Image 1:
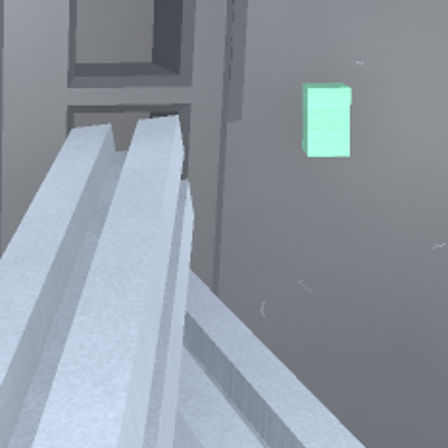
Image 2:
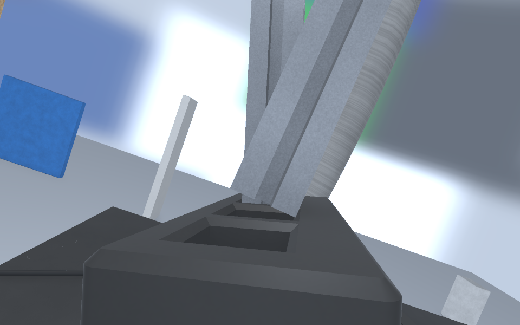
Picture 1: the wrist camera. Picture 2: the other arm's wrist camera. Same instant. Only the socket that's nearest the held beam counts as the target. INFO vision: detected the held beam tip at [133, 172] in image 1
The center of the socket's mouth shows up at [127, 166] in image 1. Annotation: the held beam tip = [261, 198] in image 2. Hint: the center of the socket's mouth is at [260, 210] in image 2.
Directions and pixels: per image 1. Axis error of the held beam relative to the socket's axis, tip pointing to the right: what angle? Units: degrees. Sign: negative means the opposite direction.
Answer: 21
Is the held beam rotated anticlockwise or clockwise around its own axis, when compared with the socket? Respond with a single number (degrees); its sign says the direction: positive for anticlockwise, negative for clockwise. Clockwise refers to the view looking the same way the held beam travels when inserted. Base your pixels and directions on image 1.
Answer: 11
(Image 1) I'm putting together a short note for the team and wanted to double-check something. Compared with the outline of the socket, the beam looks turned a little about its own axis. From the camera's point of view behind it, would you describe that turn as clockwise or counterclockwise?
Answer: Counterclockwise
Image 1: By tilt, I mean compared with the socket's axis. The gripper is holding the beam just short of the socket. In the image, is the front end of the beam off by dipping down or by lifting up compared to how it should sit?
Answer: up
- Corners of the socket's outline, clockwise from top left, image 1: [76, 115], [181, 113], [176, 216], [73, 219]
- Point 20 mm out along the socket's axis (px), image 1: [159, 194]
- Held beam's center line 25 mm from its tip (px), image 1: [119, 219]
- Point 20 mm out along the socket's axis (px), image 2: [263, 146]
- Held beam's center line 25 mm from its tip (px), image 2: [293, 126]
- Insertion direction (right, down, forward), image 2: [-0.05, 1.00, -0.01]
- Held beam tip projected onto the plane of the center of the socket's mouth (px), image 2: [260, 210]
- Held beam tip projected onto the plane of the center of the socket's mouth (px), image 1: [127, 167]
